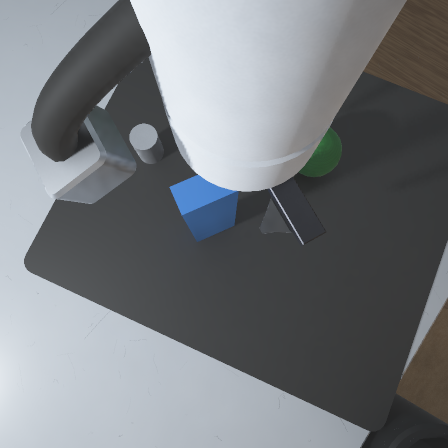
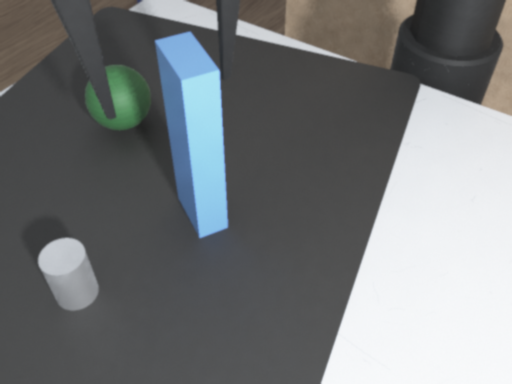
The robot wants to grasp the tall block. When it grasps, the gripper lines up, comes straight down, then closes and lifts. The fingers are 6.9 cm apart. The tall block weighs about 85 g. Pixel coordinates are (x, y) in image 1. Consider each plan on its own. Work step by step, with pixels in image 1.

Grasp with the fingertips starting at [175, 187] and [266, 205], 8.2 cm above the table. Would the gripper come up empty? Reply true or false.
Way in: clear.
The fingers overlap it by 4.2 cm from their tips.
They meet a corner or a slope.
That's too steep for friction to hold.
Answer: true

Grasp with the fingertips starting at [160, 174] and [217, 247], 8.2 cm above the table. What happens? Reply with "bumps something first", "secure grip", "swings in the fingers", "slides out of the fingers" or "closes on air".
Way in: clear.
The fingers overlap it by 4.2 cm from their tips.
Width at the pads: 2.1 cm
Once gripped, the pads press on it about 15° from head-on.
Weight: about 85 g
Center of mass: [208, 210], 1.4 cm horizontally from the middle of where it's gripped
The pads can hold that.
Answer: secure grip

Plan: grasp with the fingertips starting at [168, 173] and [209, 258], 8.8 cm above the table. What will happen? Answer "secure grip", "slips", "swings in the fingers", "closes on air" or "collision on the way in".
Way in: clear.
The fingers overlap it by 3.6 cm from their tips.
Width at the pads: 1.9 cm
Once gripped, the pads press on it head-on.
Weight: about 85 g
Center of mass: [208, 210], 1.6 cm horizontally from the middle of where it's gripped
The pads can hold that.
Answer: secure grip

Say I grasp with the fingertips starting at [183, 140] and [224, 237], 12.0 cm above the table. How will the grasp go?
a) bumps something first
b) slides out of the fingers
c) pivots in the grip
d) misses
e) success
Way in: clear.
The fingers overlap it by 0.4 cm from their tips.
Width at the pads: 1.9 cm
Once gripped, the pads press on it head-on.
Weight: about 85 g
Center of mass: [208, 210], 0.1 cm horizontally from the middle of where it's gripped
The pads can hold that.
Answer: e

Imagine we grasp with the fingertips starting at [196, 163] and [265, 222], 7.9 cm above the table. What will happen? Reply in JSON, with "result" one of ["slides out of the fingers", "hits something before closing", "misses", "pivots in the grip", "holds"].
Way in: clear.
The fingers overlap it by 4.5 cm from their tips.
They meet a corner or a slope.
That's too steep for friction to hold.
Answer: {"result": "slides out of the fingers"}

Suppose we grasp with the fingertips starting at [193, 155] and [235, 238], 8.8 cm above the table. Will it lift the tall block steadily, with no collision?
Way in: clear.
The fingers overlap it by 3.6 cm from their tips.
Width at the pads: 1.9 cm
Once gripped, the pads press on it head-on.
Weight: about 85 g
Center of mass: [208, 210], 0.6 cm horizontally from the middle of where it's gripped
The pads can hold that.
Answer: Yes.
